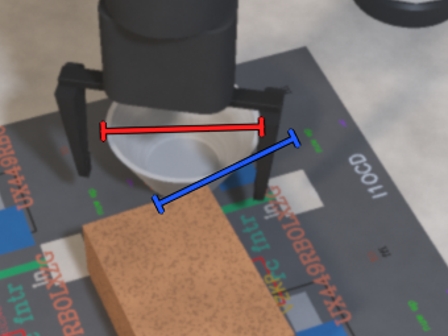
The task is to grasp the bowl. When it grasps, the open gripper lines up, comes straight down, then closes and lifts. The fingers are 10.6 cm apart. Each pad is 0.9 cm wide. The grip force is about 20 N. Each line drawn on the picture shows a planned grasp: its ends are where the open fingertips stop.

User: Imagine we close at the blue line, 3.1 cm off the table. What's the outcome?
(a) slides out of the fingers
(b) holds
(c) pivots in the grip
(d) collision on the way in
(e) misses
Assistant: a
